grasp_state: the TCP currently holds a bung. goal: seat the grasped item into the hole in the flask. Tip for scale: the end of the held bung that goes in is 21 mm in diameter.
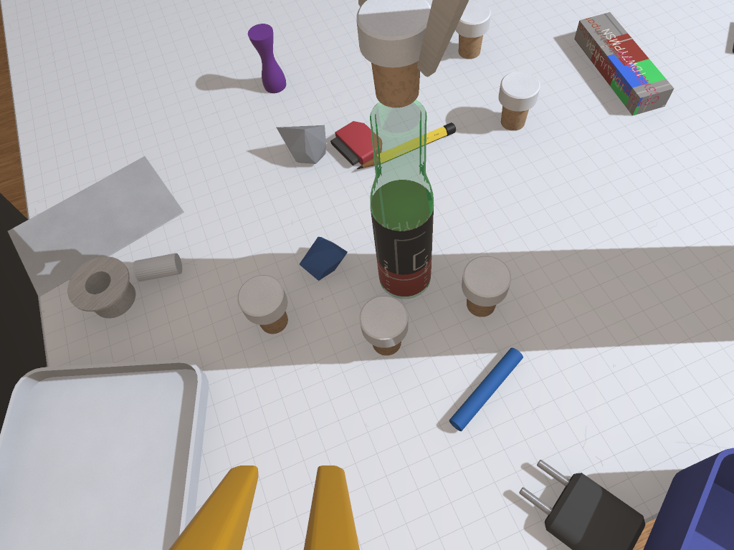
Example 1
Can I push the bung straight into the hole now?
Yes. It's lined up and straight, so push it straight in.
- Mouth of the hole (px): [398, 115]
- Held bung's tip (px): [397, 92]
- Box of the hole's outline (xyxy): [374, 98, 421, 133]
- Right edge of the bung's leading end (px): [418, 90]
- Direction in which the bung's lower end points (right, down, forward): [0.08, 0.49, 0.87]
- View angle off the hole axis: 45.1°
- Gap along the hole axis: 14.0 mm
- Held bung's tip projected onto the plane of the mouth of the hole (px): [398, 115]
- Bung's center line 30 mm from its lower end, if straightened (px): [394, 34]
